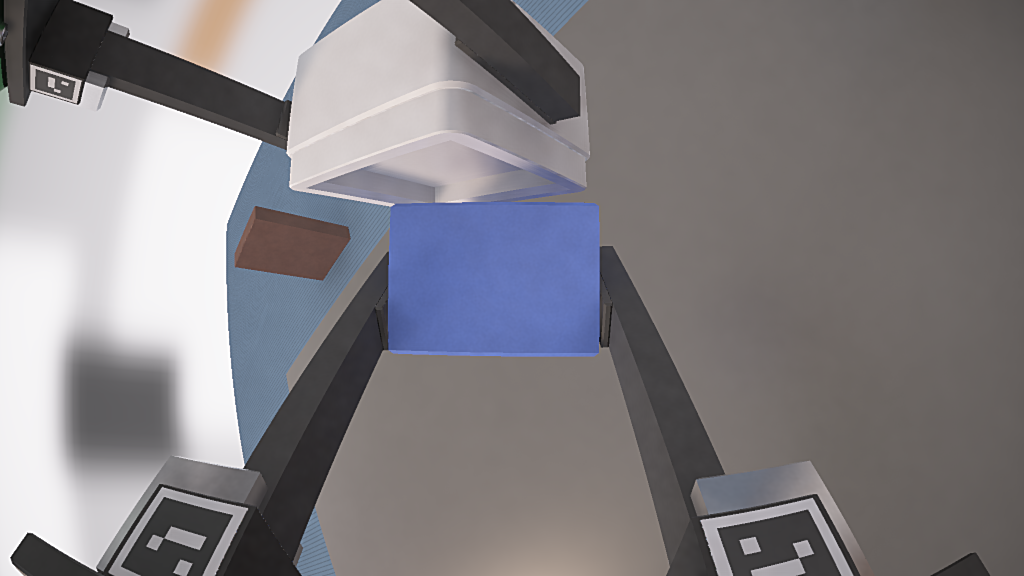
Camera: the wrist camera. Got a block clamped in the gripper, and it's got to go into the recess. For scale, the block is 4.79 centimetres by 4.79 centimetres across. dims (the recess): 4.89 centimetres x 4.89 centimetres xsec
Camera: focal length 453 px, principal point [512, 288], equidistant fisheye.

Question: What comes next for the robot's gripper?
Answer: Turn the block 31° anticlockwise, as seen from its back end. Shift the block 16 mm to the left and 3 mm toward the viewer. Then slide it straight in.
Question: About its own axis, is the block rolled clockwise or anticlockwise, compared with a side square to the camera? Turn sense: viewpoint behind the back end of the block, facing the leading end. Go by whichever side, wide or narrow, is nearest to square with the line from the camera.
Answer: anticlockwise
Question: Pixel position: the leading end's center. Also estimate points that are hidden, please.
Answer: [499, 219]
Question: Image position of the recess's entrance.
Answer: [440, 186]
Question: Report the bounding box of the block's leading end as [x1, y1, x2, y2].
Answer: [395, 202, 594, 232]
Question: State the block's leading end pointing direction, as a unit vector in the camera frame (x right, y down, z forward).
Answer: [0.01, -1.00, 0.02]
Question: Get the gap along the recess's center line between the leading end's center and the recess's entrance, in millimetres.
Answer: 9
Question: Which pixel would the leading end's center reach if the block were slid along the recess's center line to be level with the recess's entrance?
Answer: [498, 188]
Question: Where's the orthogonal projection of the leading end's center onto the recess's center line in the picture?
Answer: [440, 218]
